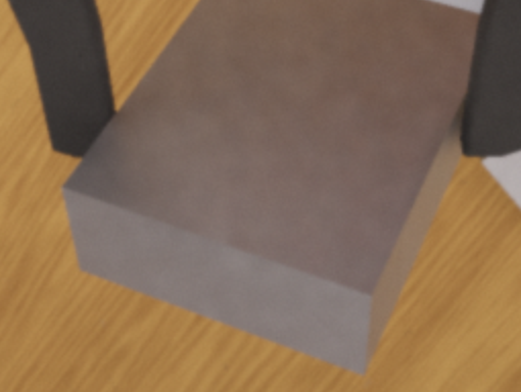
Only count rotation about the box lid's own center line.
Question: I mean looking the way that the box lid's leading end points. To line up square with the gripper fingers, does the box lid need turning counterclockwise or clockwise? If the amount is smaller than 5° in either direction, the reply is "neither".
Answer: counterclockwise

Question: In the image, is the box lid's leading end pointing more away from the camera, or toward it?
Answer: away

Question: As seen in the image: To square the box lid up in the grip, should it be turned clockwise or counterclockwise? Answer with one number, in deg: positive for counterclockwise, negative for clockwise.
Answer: +24

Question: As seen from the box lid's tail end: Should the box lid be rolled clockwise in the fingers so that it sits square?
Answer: no

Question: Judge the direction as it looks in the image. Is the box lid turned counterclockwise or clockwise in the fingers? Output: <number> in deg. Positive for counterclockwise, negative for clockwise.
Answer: -24
